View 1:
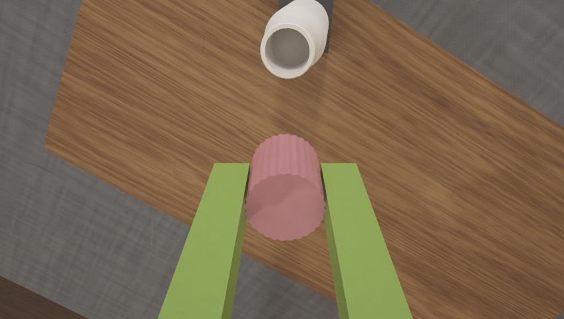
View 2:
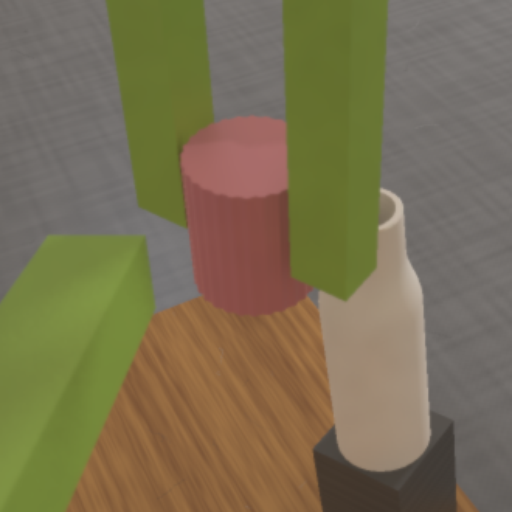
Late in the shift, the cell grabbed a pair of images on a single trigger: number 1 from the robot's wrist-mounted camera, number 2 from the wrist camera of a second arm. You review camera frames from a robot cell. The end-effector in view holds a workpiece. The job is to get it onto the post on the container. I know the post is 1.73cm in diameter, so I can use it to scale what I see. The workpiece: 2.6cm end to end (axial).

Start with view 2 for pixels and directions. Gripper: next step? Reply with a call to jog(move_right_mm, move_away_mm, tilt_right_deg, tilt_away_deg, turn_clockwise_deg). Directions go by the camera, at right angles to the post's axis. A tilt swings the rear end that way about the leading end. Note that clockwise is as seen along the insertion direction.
jog(21.5, 27.5, -5, 5, 0)
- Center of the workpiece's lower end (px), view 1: (285, 164)
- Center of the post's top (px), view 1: (287, 51)
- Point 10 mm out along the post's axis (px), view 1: (283, 58)
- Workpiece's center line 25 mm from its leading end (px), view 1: (285, 206)
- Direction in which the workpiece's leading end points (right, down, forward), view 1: [0.00, -0.46, 0.89]
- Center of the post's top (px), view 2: (361, 209)
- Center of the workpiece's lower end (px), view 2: (256, 271)
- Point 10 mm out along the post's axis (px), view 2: (357, 169)
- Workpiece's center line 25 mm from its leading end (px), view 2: (250, 160)
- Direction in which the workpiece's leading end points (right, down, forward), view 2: [-0.06, 0.75, 0.66]
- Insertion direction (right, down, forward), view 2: [0.04, 0.79, 0.61]
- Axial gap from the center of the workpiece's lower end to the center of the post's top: 9.3 mm
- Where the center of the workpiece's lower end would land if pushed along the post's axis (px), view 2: (264, 310)
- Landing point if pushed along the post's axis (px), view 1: (288, 152)

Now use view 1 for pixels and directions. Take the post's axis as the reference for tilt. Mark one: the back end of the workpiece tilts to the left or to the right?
right

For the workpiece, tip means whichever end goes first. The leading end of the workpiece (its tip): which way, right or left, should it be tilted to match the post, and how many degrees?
Right, 6.8°
